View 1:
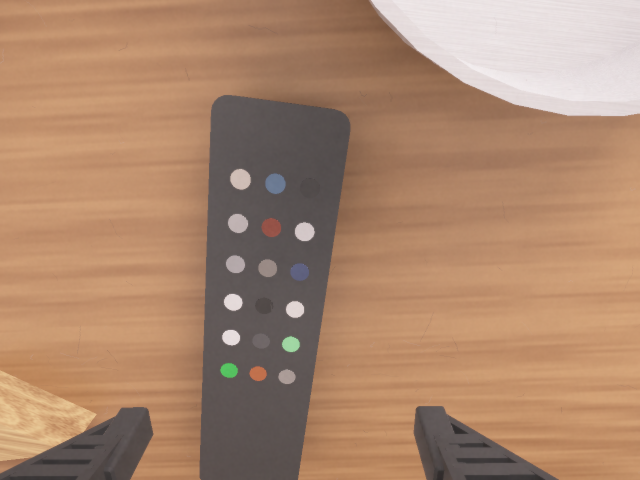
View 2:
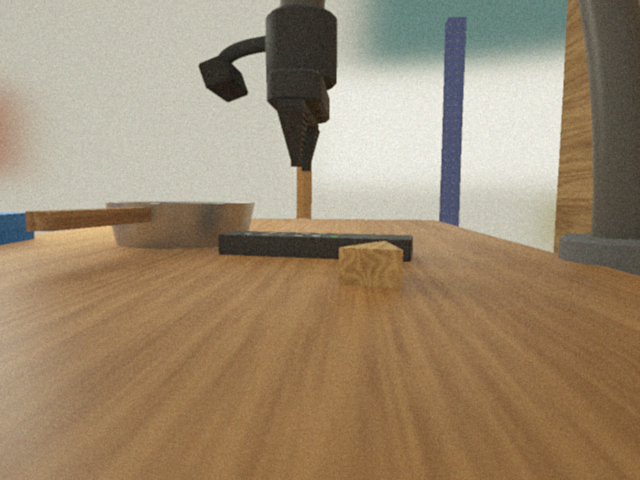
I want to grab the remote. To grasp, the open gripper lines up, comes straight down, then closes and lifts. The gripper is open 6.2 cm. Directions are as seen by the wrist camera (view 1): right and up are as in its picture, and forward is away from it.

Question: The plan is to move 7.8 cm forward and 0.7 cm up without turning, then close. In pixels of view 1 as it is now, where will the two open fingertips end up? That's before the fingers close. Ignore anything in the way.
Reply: (230, 321) and (371, 320)

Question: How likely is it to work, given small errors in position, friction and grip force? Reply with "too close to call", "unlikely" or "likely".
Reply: unlikely

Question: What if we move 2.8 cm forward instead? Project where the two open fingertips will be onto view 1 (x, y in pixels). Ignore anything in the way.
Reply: (191, 377) and (391, 376)

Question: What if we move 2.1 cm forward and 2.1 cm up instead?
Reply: (184, 315) and (395, 313)

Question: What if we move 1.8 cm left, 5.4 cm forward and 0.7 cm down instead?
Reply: (167, 372) and (331, 371)

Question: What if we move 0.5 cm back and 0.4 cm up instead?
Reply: (141, 415) and (420, 414)
